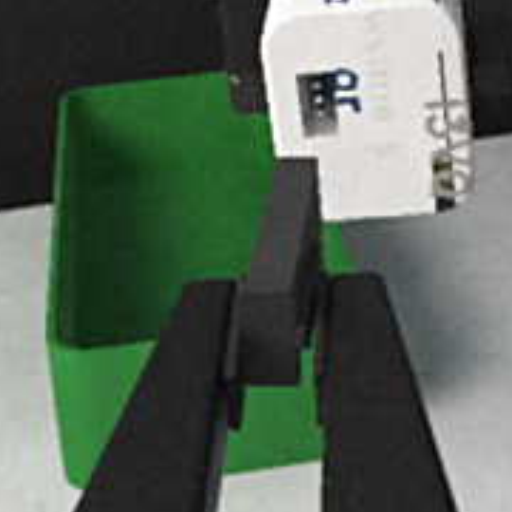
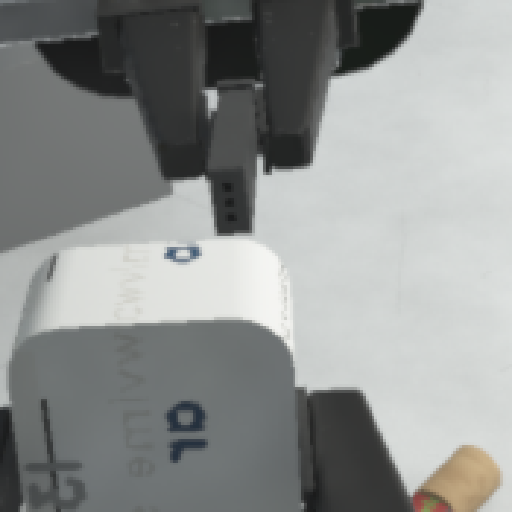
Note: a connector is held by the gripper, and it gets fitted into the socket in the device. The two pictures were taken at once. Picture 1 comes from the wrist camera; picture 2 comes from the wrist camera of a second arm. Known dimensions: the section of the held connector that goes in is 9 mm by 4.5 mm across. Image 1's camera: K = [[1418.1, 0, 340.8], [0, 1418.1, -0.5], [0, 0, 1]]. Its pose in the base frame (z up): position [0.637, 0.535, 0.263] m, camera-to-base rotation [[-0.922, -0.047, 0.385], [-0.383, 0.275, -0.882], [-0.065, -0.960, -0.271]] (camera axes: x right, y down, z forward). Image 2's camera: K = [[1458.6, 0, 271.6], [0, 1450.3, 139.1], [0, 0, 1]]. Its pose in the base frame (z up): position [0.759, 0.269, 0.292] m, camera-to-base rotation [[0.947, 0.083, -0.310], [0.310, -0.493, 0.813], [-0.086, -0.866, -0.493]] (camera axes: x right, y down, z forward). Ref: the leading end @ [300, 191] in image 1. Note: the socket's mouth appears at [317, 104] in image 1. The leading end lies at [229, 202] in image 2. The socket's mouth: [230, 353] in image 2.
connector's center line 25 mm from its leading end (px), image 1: [272, 325]
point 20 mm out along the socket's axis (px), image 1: [308, 181]
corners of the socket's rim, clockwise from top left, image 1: [295, 74], [332, 71], [340, 135], [303, 138]
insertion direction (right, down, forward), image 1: [0.04, -0.38, 0.92]
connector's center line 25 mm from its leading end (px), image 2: [238, 122]
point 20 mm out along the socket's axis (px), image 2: [231, 261]
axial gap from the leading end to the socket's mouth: 28 mm
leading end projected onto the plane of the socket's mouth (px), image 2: [228, 323]
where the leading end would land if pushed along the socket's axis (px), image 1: [314, 80]
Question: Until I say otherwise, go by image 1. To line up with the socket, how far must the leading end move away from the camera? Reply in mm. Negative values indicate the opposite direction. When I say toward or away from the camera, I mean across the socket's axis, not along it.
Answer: 3
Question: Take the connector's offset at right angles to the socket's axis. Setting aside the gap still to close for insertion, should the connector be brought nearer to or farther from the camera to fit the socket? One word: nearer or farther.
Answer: farther
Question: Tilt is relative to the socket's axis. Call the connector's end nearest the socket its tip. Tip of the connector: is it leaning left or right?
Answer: Right.
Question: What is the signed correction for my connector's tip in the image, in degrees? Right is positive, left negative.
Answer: -2°
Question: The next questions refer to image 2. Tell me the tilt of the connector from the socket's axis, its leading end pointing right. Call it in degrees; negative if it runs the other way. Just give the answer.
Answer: -2
